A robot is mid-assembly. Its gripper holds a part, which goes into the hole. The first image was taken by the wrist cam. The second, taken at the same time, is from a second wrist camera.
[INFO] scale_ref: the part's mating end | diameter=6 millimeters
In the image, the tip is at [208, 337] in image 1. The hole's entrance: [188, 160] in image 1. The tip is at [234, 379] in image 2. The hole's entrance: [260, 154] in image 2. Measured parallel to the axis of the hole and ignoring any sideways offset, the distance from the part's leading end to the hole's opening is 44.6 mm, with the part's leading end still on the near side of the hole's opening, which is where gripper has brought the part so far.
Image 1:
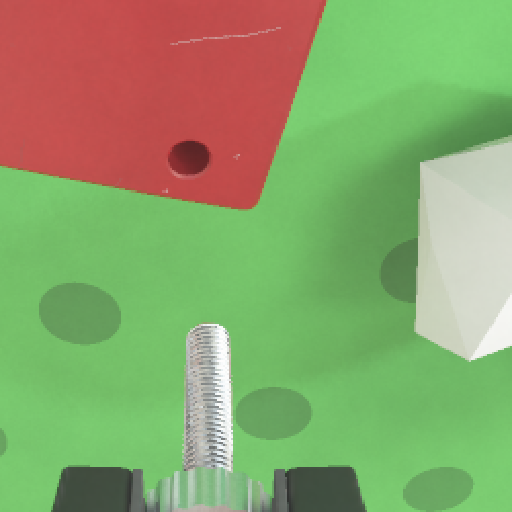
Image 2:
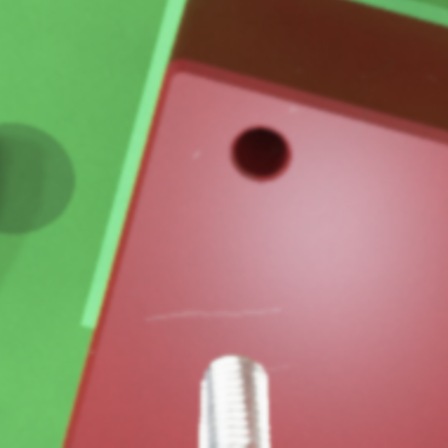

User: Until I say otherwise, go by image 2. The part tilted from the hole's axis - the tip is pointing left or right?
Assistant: Left
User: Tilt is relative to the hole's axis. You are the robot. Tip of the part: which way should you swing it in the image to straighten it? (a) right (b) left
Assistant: a
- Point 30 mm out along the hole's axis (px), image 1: [201, 270]
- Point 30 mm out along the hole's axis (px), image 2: [244, 290]
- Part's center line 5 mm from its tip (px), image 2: [234, 417]
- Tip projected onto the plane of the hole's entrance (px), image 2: [261, 154]
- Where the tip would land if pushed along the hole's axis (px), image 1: [188, 160]
